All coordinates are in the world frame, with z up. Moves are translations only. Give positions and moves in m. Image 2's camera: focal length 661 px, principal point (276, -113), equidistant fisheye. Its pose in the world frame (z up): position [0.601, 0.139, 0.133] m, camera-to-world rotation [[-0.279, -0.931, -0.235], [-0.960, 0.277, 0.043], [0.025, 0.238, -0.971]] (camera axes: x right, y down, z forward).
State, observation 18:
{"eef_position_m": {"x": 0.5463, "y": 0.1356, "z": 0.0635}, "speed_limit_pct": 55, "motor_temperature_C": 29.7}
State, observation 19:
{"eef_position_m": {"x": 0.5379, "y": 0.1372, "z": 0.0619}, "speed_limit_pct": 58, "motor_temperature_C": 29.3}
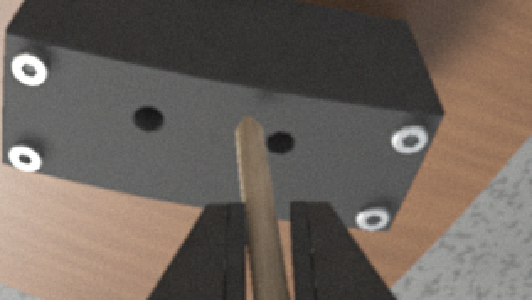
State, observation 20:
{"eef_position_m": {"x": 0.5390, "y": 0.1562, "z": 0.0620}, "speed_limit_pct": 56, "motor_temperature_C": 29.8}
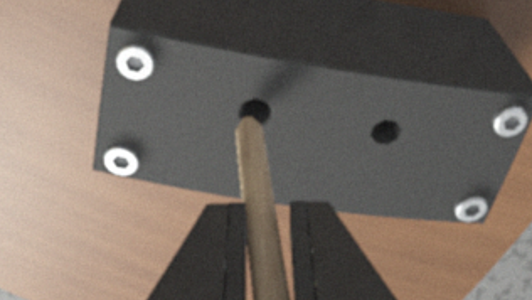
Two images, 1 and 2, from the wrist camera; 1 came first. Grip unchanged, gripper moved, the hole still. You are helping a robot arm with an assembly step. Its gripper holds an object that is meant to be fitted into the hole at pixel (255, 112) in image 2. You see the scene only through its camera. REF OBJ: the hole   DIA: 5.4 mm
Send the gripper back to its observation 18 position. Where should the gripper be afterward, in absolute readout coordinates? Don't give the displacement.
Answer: {"x": 0.5463, "y": 0.1356, "z": 0.0635}
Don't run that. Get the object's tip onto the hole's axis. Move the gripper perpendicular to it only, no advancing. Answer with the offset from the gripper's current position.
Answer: {"x": -0.0006, "y": -0.0011, "z": 0.0000}
